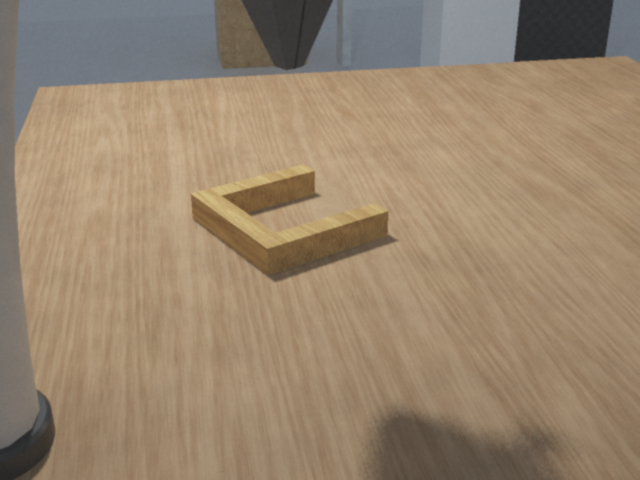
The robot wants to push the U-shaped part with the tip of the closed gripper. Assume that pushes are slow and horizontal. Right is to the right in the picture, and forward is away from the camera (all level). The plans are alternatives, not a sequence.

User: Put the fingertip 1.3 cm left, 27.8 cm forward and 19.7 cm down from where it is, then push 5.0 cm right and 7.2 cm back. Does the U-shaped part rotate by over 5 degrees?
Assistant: Yes.

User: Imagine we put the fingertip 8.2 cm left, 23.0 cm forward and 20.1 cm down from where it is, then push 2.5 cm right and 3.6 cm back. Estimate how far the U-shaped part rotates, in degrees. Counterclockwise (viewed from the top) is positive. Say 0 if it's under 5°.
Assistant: 0

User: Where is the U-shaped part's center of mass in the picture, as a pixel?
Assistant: [274, 218]

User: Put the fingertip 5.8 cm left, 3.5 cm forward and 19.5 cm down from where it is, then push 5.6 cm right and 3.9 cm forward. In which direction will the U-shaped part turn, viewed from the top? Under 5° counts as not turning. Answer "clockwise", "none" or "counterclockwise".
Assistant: counterclockwise

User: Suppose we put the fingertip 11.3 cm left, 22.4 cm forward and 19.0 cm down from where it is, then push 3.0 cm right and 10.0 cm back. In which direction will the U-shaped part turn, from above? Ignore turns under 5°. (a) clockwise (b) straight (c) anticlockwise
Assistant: c

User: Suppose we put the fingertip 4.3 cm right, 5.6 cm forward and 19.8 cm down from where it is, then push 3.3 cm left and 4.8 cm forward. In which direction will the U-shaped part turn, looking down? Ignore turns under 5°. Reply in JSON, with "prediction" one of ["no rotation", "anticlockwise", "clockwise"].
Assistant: {"prediction": "no rotation"}

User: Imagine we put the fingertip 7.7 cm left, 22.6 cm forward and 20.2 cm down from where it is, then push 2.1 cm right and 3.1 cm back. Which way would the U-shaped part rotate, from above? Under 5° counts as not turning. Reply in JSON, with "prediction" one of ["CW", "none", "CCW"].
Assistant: {"prediction": "none"}

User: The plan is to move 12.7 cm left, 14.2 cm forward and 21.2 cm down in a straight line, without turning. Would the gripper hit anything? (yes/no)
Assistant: yes

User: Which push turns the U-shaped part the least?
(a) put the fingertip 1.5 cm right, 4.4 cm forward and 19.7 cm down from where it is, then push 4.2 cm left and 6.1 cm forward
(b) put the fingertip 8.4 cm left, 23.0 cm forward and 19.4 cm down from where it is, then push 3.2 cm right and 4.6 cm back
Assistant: (b)

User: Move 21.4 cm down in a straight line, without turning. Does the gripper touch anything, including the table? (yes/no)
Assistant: yes

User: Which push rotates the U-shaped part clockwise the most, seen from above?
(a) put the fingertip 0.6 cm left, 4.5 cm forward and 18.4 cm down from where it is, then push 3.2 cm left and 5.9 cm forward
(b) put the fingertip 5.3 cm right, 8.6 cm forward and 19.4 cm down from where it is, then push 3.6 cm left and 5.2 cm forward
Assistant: (a)
